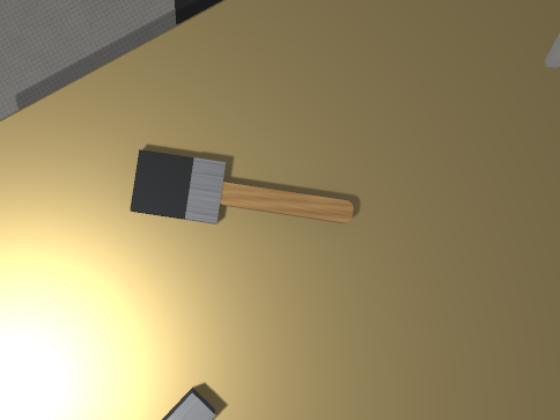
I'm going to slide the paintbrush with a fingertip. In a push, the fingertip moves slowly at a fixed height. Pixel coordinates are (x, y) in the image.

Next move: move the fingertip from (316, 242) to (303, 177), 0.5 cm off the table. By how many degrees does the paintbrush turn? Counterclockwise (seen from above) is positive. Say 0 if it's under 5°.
21
